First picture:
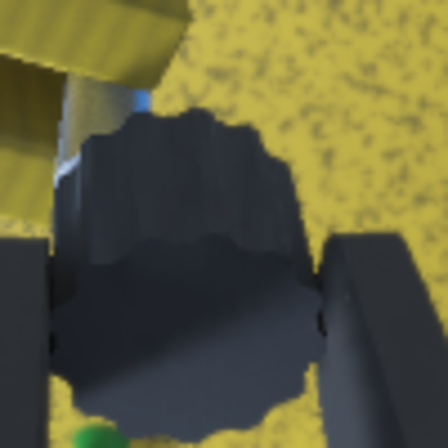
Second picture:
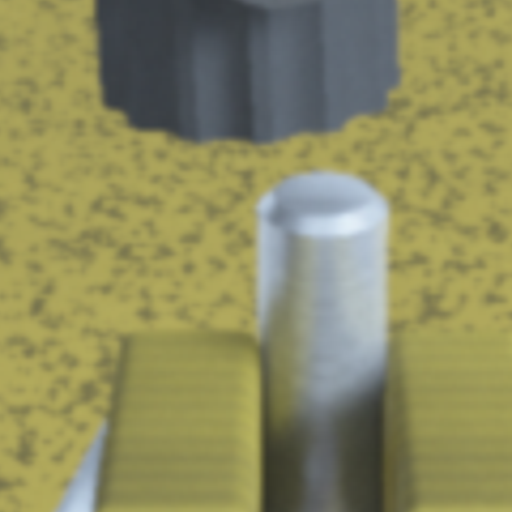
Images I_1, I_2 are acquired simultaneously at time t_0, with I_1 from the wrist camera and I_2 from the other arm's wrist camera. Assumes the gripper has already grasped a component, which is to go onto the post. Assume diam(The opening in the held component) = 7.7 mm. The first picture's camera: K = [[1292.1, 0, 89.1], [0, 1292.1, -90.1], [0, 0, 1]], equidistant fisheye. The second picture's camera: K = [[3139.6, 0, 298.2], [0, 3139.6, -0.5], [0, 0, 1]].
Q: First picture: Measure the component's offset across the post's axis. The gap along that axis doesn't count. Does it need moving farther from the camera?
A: Yes.
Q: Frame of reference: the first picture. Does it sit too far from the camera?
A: No.
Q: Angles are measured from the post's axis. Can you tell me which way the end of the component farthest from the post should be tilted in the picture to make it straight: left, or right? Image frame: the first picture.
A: Left
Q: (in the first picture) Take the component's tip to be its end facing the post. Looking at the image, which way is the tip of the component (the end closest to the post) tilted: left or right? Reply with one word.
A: left
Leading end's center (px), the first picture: (174, 211)
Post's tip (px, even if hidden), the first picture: (102, 196)
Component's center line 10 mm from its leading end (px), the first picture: (183, 300)
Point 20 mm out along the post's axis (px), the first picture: (90, 382)
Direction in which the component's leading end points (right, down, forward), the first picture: [0.00, -0.37, 0.93]
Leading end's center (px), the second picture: (250, 87)
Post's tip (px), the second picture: (323, 194)
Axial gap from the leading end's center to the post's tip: 0.005 m
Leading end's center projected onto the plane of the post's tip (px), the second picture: (250, 165)
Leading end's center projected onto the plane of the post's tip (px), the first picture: (173, 172)
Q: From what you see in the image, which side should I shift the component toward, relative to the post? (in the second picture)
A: The right
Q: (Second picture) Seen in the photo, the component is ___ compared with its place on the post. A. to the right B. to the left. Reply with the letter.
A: B
